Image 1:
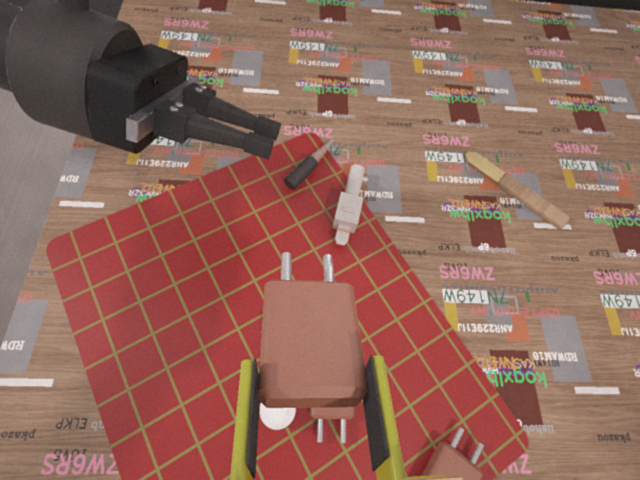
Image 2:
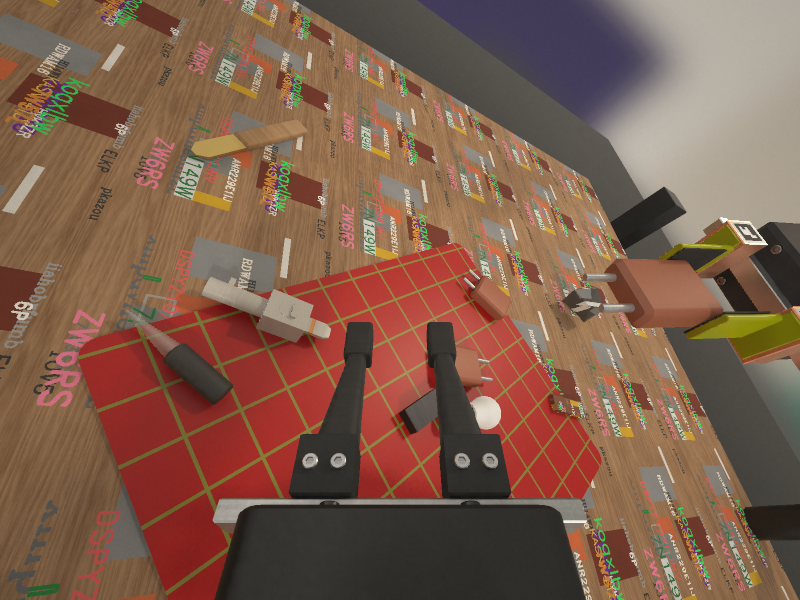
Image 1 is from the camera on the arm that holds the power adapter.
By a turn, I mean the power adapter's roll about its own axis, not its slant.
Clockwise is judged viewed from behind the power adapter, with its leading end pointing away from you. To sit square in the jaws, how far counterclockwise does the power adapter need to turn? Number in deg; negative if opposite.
5
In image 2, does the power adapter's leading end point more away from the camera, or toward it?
Toward
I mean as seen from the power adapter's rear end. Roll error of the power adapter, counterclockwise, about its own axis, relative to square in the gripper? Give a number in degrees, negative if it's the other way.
-5
